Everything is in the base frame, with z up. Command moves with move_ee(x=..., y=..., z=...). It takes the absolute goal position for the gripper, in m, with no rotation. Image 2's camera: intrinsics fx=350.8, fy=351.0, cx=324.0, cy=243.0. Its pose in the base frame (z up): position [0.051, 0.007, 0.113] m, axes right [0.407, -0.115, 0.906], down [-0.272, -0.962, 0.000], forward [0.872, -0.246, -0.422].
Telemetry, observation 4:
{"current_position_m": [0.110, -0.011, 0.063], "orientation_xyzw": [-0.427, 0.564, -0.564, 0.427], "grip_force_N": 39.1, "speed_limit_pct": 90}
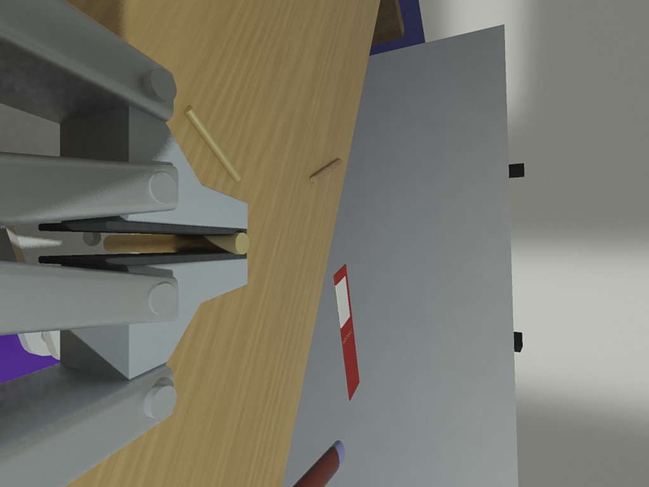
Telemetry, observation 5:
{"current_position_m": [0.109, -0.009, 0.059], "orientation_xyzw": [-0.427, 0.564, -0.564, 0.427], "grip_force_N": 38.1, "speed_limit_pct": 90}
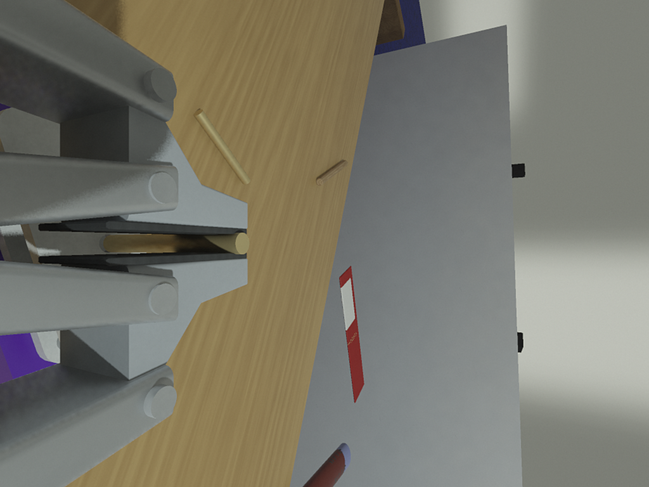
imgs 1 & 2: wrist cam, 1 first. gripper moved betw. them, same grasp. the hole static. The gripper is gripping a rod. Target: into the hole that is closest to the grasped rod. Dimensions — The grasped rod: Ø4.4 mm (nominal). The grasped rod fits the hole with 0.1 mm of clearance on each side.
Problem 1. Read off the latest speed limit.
90%

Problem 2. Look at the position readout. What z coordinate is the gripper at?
0.059

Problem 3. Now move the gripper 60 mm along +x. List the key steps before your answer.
Now at [0.109, -0.009, 0.059]
Move by [0.060, 0.000, 0.000]
x: 0.109 + 0.060 = 0.169
y: -0.009 + 0.000 = -0.009
z: 0.059 + 0.000 = 0.059
=> move_ee(x=0.169, y=-0.009, z=0.059)

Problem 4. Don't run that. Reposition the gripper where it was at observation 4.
move_ee(x=0.110, y=-0.011, z=0.063)
